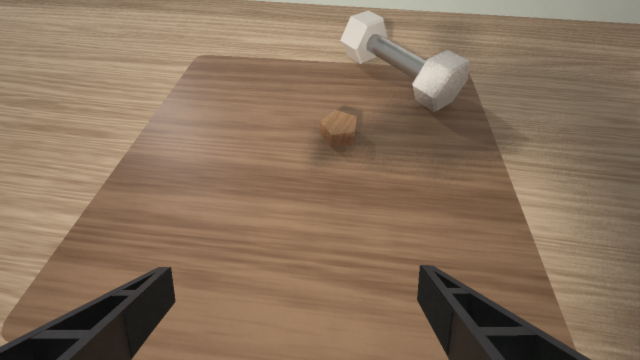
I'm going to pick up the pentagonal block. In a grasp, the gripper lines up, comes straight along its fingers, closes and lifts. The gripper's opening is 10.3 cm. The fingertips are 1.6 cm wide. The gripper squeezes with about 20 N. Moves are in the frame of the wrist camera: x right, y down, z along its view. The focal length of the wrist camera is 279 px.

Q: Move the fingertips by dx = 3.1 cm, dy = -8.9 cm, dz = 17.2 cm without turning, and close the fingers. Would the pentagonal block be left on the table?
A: Yes.

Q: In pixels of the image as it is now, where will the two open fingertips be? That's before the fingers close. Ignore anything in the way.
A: [290, 136] and [389, 136]

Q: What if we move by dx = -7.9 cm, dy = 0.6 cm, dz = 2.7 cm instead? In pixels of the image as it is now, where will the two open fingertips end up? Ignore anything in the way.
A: [47, 277] and [246, 275]

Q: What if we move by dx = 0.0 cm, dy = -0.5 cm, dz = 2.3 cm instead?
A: [197, 258] and [402, 256]

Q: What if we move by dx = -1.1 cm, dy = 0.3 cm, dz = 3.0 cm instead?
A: [182, 268] and [377, 267]
